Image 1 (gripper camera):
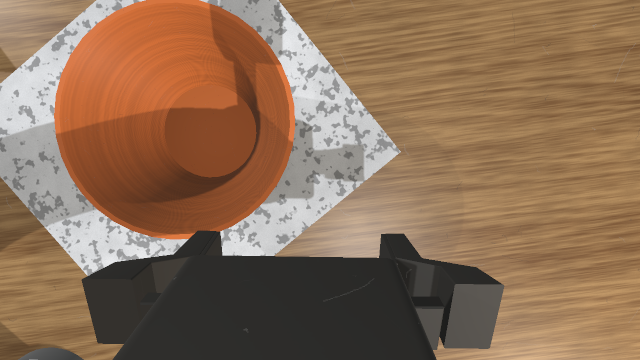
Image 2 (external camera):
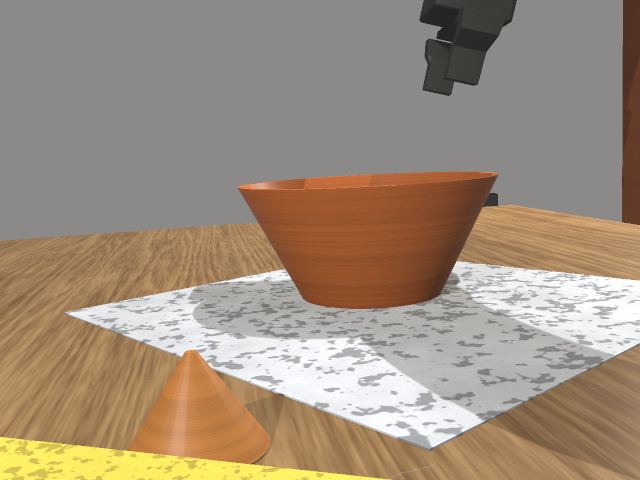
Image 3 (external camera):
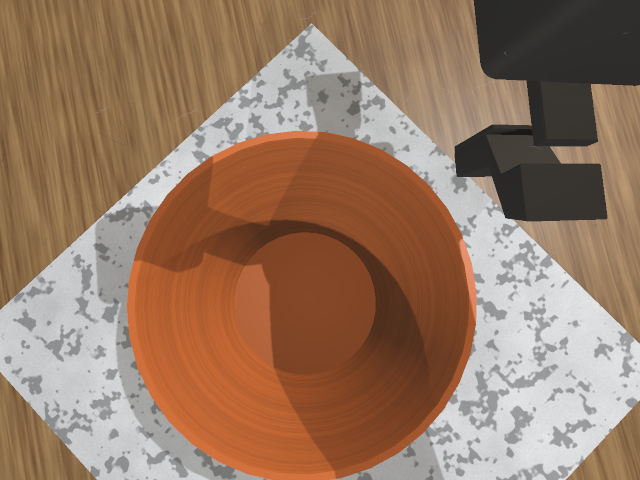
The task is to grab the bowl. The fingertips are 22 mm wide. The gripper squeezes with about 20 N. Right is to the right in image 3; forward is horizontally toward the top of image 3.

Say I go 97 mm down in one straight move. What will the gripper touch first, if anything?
The bowl
